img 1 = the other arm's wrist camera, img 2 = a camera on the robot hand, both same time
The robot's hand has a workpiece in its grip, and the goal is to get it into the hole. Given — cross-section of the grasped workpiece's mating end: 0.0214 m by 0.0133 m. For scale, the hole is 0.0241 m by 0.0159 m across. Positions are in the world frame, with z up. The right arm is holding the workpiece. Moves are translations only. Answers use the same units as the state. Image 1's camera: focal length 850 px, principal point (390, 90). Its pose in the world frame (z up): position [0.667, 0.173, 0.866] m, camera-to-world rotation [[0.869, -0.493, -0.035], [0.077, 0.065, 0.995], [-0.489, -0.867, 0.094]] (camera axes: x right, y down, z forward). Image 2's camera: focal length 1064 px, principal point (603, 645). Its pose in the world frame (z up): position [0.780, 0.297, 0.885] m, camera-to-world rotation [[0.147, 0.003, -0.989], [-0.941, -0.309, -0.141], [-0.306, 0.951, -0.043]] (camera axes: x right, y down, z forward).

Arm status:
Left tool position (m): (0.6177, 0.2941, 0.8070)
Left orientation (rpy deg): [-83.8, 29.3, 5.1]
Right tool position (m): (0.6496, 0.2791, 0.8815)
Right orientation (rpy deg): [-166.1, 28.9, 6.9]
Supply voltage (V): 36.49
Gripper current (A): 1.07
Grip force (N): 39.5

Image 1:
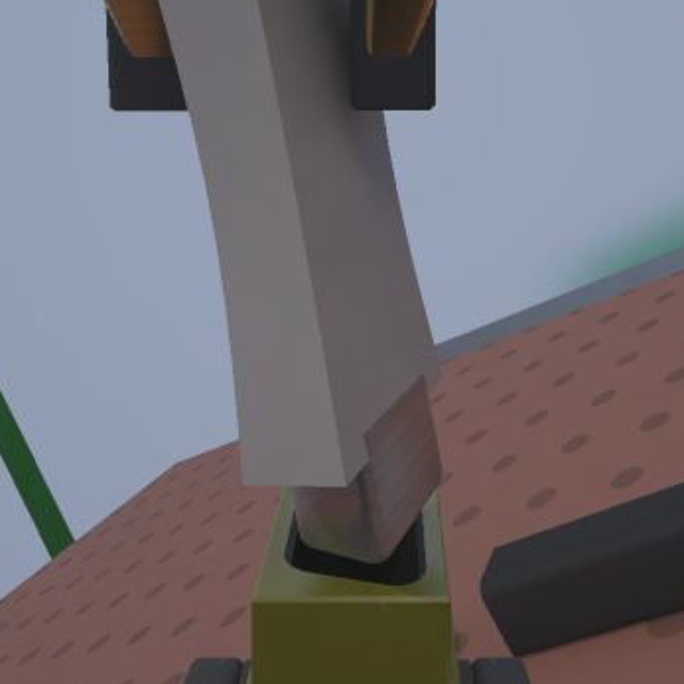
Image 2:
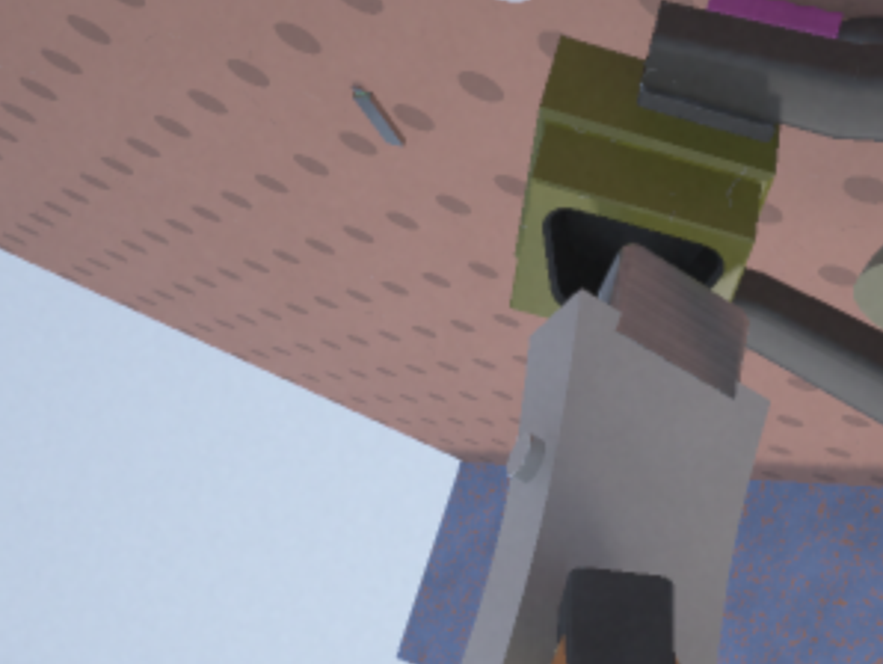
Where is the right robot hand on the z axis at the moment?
0.8815 m
